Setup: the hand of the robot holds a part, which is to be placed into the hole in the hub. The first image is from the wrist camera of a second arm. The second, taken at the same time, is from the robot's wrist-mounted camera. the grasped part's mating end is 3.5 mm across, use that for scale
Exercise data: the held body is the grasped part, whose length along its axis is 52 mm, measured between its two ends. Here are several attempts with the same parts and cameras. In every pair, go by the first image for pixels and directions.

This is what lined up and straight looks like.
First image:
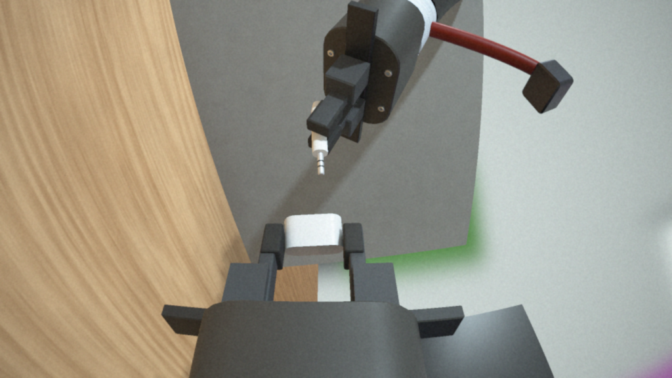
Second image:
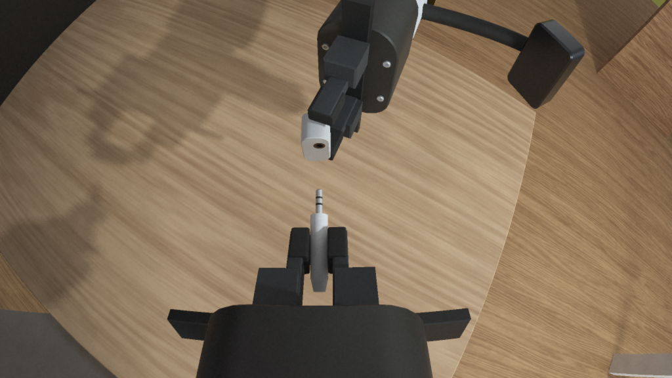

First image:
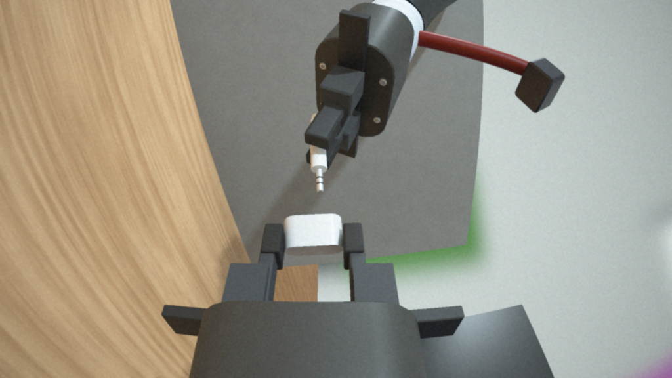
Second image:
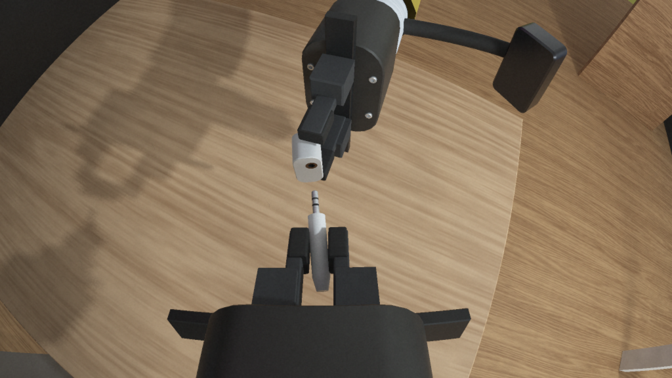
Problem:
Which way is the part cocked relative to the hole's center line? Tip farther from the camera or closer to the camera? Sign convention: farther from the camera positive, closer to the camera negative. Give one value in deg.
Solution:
0
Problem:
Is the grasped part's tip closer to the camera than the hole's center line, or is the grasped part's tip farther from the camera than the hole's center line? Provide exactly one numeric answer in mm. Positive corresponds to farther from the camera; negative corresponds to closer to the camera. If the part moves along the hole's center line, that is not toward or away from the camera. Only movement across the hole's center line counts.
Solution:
-0.6
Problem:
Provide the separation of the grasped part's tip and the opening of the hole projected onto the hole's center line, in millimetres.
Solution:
15.0

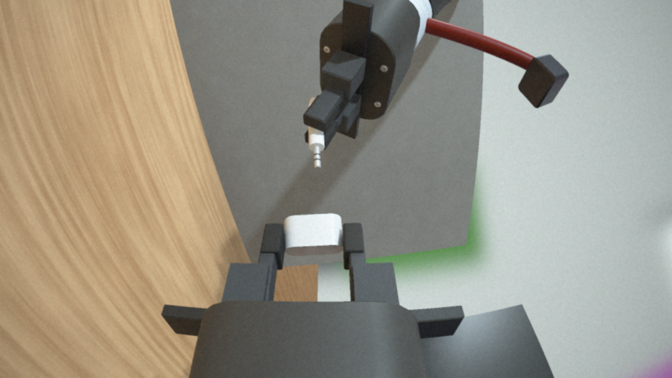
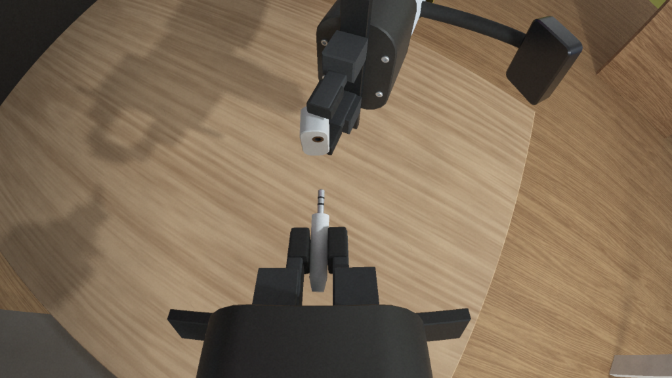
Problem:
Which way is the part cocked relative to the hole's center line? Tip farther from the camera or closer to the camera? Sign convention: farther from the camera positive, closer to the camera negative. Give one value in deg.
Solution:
-2
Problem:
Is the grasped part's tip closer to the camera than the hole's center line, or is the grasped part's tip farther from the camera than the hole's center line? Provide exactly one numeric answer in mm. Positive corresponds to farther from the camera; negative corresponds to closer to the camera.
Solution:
-1.8
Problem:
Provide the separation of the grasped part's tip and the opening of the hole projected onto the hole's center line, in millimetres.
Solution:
29.3

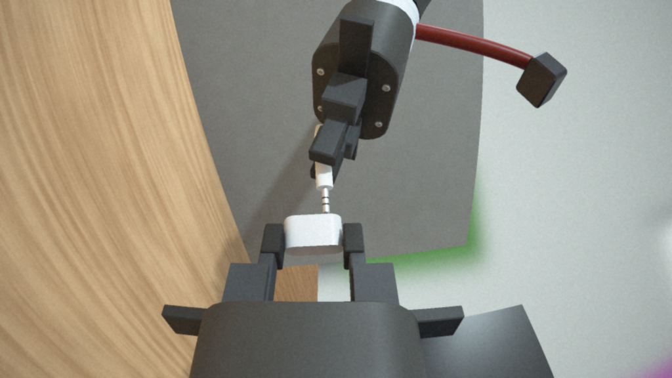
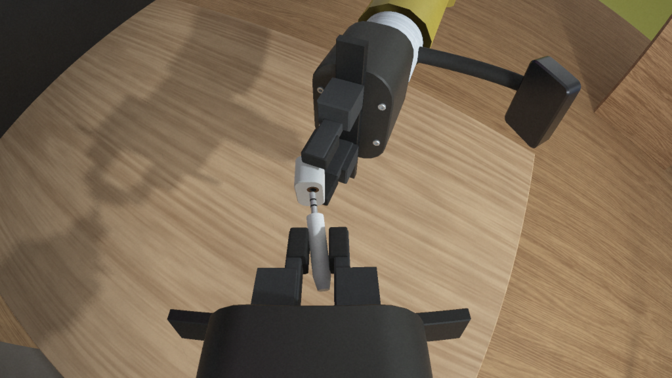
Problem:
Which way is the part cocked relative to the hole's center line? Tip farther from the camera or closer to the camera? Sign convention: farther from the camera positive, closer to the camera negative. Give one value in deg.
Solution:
+7
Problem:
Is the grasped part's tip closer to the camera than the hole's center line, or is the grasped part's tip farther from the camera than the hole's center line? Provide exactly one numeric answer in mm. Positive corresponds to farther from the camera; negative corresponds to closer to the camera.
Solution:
+0.2
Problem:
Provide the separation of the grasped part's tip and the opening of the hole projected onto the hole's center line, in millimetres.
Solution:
2.7

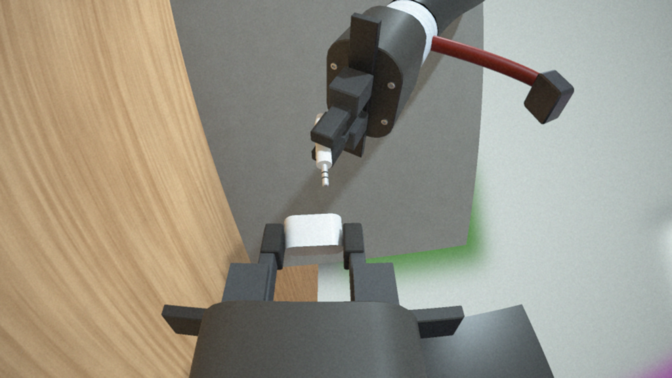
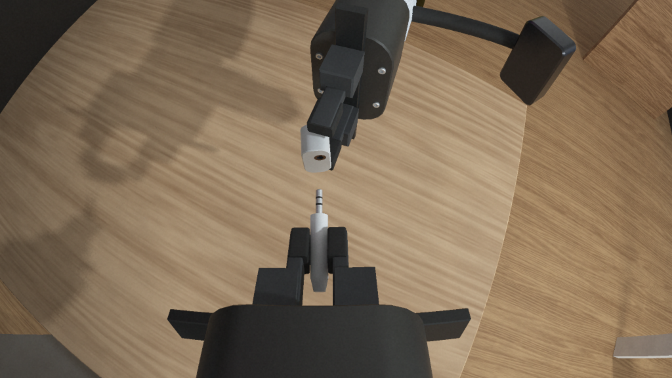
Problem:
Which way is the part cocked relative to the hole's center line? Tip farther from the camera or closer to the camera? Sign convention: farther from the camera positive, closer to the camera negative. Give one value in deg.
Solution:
-4
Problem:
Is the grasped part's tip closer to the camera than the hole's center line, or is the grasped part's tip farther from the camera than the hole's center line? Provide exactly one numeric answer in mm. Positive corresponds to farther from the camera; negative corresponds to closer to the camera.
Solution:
+1.6
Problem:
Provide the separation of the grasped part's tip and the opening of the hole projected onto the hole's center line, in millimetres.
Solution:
19.5
